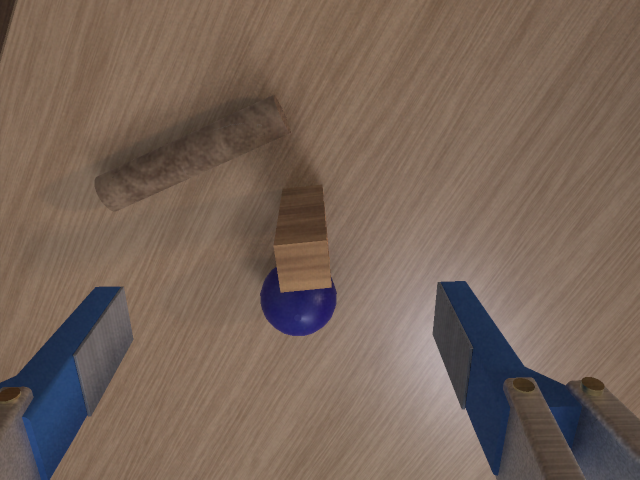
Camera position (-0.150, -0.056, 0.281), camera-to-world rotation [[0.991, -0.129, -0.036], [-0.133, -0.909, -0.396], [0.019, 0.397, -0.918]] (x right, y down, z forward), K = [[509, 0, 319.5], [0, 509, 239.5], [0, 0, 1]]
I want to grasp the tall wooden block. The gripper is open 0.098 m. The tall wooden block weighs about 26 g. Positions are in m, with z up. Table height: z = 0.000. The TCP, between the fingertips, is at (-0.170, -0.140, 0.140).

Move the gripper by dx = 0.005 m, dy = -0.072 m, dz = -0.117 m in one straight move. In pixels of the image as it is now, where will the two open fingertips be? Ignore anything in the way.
(236, 311) and (403, 309)

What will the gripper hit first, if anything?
Nothing
